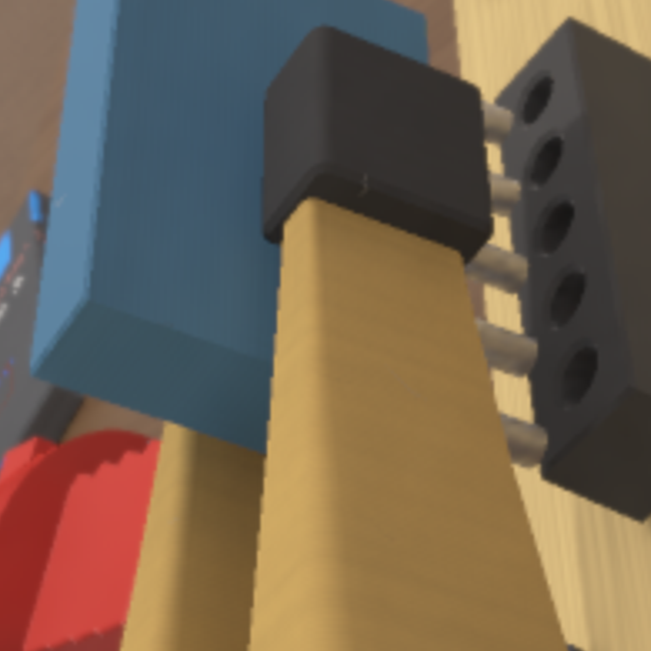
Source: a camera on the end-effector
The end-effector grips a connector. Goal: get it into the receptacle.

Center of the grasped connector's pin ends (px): (517,275)
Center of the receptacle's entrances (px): (552,225)
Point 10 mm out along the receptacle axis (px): (450,175)
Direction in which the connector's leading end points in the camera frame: [0.89, 0.36, 0.29]
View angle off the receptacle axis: 62 degrees
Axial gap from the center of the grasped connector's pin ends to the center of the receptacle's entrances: 4 mm
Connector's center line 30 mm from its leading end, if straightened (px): (182,117)
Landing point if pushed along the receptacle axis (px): (555,293)
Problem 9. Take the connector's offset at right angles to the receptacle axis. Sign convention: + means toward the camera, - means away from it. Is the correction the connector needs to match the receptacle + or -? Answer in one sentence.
The correction is -.
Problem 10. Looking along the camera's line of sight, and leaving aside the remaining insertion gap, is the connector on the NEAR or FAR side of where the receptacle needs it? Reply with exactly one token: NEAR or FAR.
NEAR
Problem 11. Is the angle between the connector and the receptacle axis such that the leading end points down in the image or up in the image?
Up
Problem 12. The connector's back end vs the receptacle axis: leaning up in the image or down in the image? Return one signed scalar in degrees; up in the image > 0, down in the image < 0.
-4
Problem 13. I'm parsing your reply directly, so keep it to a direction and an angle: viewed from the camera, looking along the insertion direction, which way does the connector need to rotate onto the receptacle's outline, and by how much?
counterclockwise 4°
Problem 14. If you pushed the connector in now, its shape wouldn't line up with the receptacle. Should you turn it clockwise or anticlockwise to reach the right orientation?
Turn it anticlockwise.
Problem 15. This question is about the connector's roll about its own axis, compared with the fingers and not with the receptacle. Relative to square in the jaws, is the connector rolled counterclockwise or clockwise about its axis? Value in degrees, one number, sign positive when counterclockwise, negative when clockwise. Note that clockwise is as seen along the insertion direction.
0
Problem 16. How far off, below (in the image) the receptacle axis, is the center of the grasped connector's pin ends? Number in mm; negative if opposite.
+5
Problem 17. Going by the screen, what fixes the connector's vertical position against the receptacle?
Bring it higher
